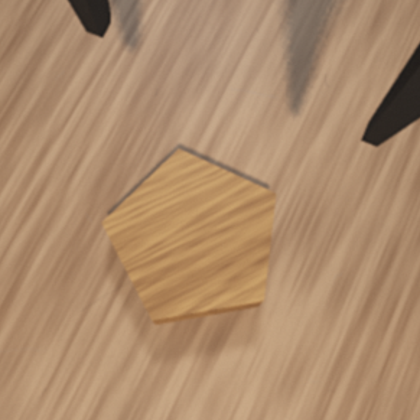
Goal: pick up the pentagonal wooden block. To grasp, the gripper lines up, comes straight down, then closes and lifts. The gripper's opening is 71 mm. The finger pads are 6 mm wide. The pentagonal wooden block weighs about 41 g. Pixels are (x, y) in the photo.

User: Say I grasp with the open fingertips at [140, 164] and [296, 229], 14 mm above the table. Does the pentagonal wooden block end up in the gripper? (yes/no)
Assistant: yes
